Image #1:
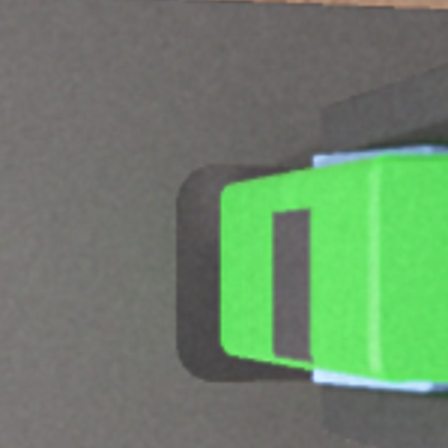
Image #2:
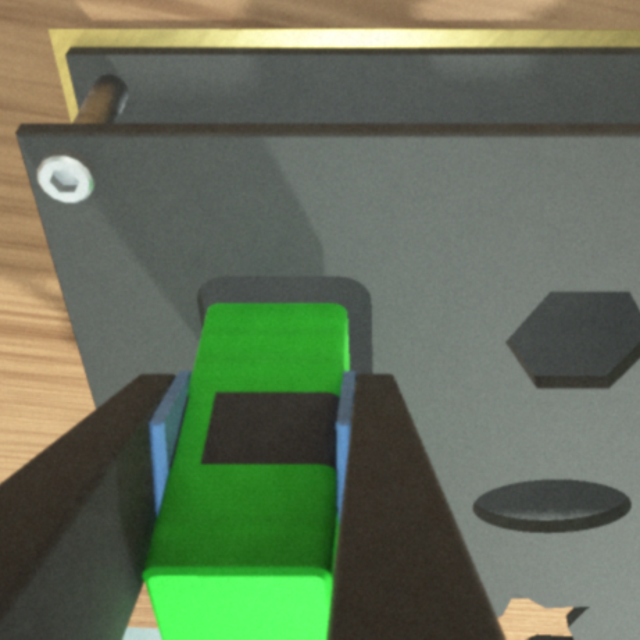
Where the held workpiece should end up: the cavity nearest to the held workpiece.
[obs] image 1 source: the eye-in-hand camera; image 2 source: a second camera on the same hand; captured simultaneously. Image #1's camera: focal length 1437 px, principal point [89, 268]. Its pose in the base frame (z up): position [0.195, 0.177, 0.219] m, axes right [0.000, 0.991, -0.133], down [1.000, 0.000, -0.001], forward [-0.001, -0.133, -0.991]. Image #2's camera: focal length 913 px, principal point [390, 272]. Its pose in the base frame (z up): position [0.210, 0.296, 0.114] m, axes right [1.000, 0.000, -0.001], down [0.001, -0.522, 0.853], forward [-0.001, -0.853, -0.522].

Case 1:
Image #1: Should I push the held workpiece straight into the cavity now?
Yes. It's lined up and straight, so push it straight in.
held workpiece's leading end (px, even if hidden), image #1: [301, 269]
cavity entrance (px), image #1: [279, 273]
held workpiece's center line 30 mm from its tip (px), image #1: [417, 268]
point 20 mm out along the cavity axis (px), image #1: [347, 274]
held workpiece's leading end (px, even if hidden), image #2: [281, 351]
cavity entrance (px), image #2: [288, 342]
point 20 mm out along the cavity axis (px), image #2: [274, 448]
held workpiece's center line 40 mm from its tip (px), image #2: [246, 609]
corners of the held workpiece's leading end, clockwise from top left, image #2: [211, 303], [342, 304], [346, 395], [226, 395]
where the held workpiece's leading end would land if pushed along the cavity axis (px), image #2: [284, 335]
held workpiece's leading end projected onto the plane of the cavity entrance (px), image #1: [290, 269]
